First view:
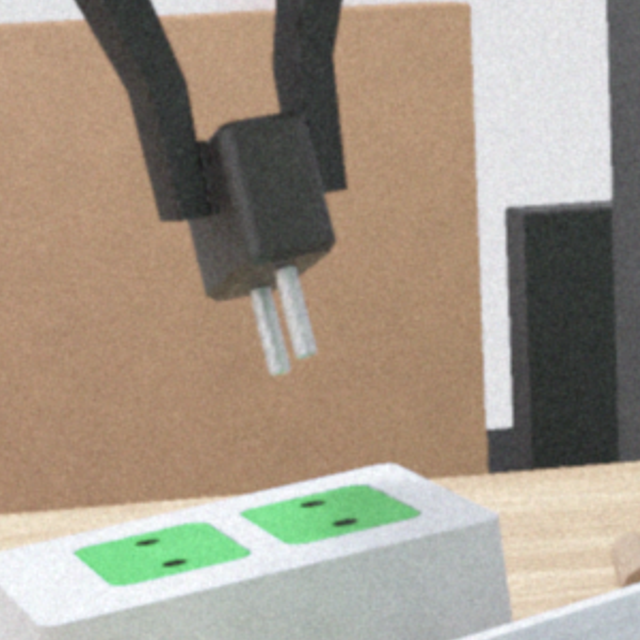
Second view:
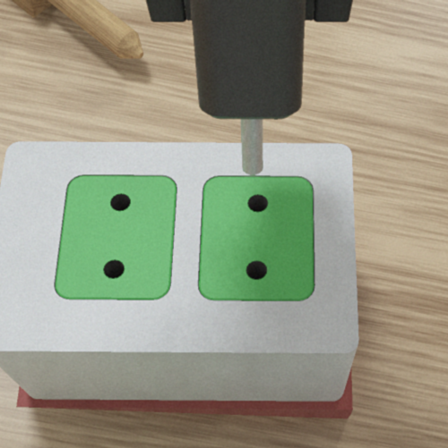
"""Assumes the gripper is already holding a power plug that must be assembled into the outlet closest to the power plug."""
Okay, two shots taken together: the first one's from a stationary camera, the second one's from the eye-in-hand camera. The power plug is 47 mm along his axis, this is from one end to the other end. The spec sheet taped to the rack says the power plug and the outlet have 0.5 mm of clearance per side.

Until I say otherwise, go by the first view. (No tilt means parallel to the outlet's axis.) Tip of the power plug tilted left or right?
Right
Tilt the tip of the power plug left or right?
Left
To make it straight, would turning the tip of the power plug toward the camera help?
No
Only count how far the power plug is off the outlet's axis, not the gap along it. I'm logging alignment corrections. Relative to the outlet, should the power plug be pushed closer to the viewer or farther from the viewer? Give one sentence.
It should be pushed closer to the viewer.
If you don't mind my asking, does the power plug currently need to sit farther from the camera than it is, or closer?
closer
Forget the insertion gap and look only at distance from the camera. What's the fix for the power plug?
Move it toward the camera.
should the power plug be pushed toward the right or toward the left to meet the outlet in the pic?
toward the right
